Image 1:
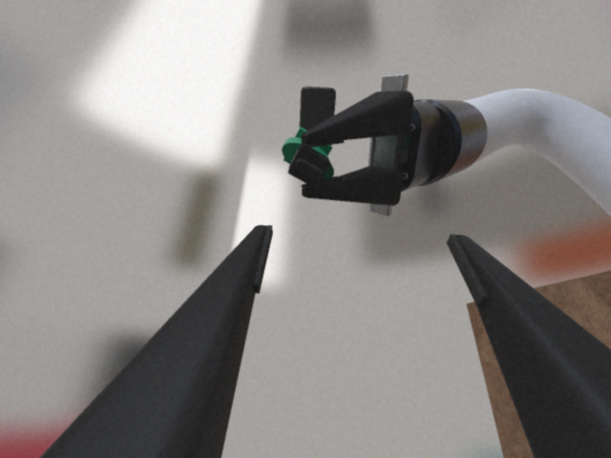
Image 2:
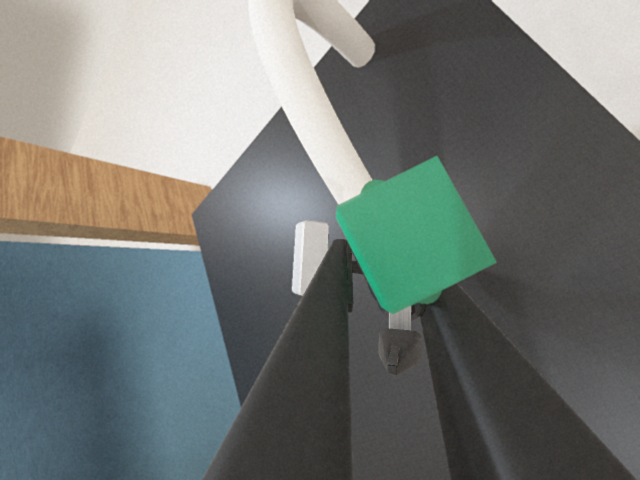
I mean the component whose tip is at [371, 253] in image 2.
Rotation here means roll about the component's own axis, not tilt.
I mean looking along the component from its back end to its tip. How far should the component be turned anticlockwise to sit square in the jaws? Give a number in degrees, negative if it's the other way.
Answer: -29
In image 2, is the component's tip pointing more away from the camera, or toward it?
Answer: Away
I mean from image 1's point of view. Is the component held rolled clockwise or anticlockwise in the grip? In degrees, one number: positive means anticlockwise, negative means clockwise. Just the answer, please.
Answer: -29
